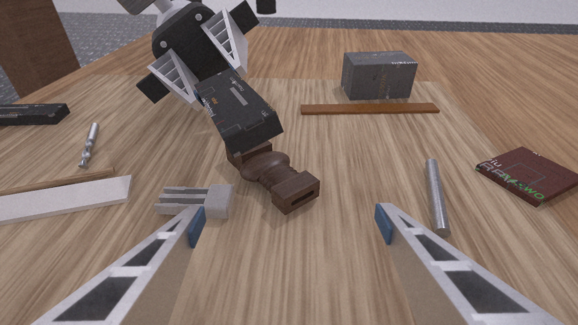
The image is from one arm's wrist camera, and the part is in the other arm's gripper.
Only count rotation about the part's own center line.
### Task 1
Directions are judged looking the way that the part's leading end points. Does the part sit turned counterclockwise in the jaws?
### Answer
yes

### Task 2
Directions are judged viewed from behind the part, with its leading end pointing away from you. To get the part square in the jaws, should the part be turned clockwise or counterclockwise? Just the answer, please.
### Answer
clockwise
